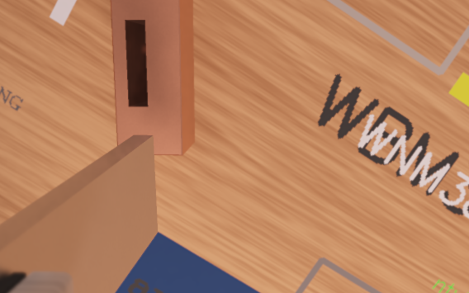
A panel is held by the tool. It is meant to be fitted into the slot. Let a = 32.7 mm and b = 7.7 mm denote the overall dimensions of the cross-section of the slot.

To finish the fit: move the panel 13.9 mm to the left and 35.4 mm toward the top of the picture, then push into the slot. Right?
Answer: Not yet. Tilt the panel's back end 4 degrees to the right and 4 degrees toward the top of the picture, pivoting on its leading end. Then make that move, and guide it straight in.
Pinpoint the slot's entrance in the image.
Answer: (136, 64)
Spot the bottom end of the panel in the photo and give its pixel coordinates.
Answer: (146, 184)
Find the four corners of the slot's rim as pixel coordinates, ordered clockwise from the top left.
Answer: (124, 19), (145, 20), (148, 106), (128, 106)
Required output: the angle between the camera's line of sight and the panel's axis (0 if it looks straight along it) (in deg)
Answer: 23
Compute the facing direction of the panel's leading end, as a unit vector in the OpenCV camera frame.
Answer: [0.09, -0.31, 0.95]
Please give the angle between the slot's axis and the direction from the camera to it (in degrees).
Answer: 13
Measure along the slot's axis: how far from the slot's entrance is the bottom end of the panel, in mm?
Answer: Unclear when looking along the axis: about 37 to 62 mm. A look from the side would help.
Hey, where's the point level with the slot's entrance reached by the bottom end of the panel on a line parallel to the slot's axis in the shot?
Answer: (175, 154)
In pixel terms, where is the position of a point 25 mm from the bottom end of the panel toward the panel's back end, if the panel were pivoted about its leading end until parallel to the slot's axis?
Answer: (126, 204)
